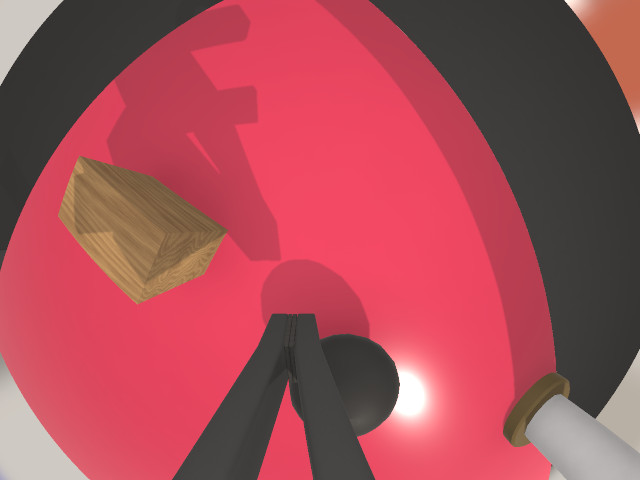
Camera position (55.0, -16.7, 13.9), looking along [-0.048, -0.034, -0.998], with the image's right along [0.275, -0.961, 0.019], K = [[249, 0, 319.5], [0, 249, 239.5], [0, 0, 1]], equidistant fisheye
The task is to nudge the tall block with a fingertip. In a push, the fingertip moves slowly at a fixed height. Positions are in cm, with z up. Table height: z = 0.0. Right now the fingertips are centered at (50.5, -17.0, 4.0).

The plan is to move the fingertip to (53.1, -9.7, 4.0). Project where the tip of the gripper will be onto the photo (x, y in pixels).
(157, 226)

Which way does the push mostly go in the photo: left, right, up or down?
left

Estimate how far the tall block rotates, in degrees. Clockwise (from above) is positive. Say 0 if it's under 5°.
-12
